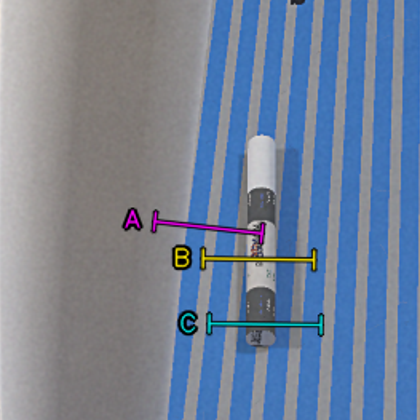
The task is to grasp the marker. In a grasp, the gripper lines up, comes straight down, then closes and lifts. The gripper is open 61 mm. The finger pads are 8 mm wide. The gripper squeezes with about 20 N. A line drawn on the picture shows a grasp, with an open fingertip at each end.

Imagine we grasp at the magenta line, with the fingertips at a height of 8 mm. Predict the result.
A finger hits the marker on the way in.
